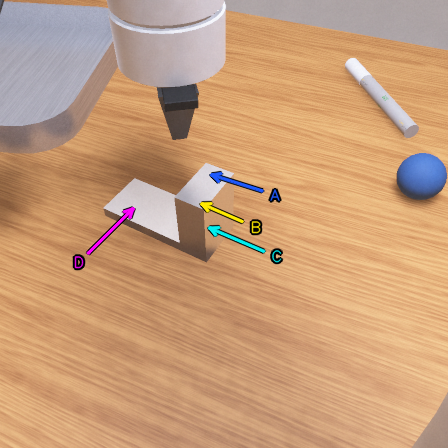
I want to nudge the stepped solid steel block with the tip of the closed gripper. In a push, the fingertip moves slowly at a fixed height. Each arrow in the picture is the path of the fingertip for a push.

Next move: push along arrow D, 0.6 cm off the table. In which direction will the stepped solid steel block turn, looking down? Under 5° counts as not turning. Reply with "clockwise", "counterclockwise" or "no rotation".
clockwise
